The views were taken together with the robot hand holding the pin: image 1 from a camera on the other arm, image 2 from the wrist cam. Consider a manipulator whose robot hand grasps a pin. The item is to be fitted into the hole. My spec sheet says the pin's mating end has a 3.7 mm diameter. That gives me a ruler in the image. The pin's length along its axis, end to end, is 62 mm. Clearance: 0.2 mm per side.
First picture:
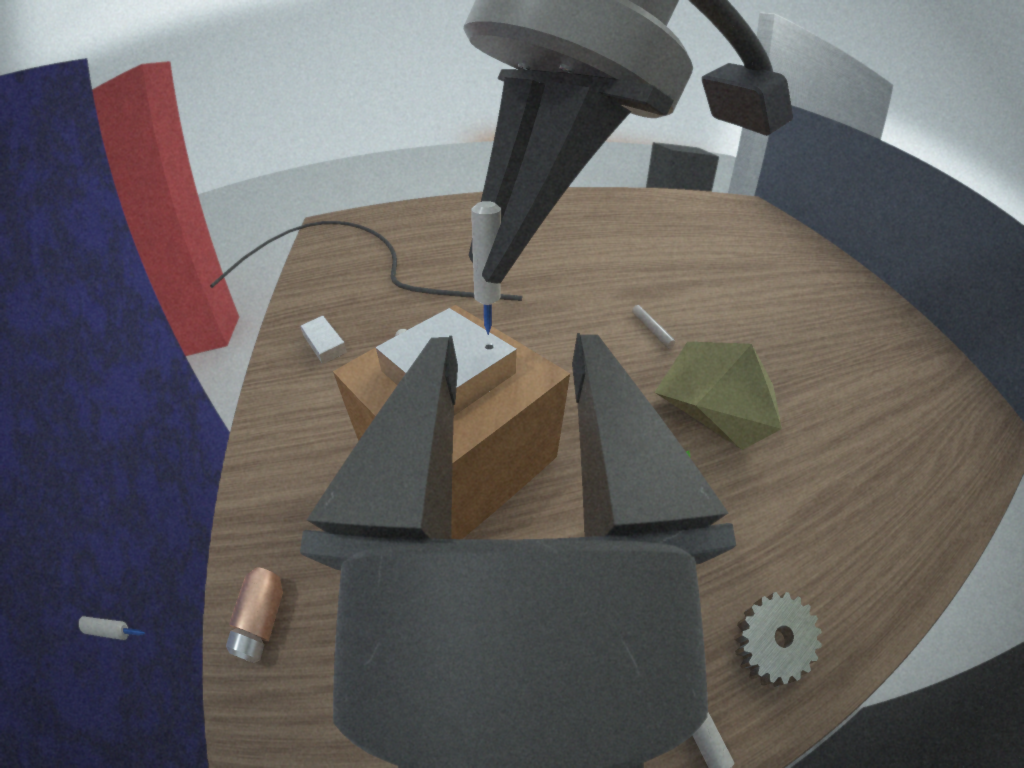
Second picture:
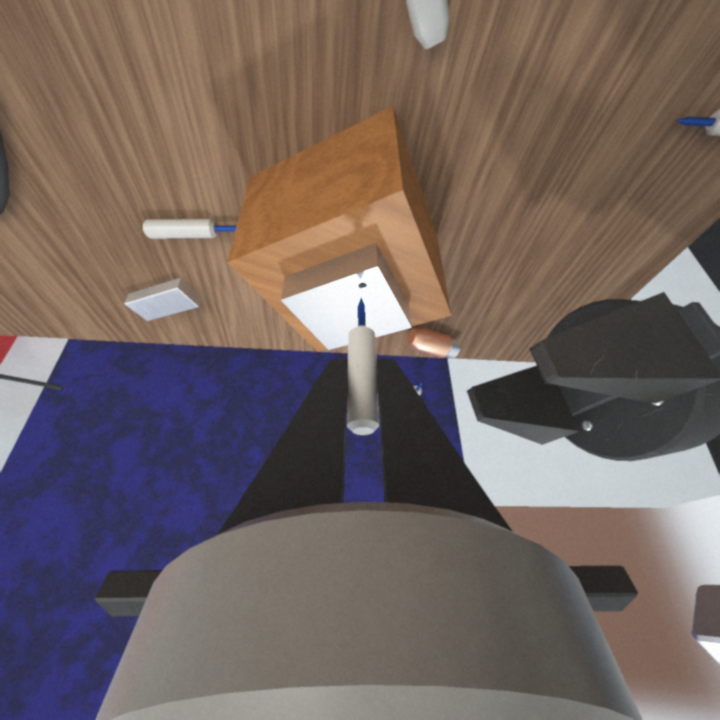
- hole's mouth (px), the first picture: [489, 346]
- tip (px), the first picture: [488, 334]
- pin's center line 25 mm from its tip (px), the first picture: [487, 287]
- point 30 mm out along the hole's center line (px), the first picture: [488, 290]
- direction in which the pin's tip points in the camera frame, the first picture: [-0.02, 0.72, 0.69]
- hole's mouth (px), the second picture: [362, 285]
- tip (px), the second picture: [361, 296]
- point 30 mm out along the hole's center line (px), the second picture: [363, 340]
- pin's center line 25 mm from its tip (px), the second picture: [361, 343]
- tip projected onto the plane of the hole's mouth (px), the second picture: [361, 286]
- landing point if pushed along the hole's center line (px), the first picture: [488, 345]
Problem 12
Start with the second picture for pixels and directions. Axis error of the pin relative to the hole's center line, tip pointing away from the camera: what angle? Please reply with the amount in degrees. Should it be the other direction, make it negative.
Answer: 0
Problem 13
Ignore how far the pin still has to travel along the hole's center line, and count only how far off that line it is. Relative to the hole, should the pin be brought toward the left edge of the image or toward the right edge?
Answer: It should be brought toward the right edge.
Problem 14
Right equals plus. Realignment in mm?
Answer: 0.7 mm
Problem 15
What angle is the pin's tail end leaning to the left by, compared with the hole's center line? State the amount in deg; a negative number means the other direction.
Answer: 0
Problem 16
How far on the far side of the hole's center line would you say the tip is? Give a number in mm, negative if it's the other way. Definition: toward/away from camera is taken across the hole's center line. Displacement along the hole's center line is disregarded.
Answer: +0.2
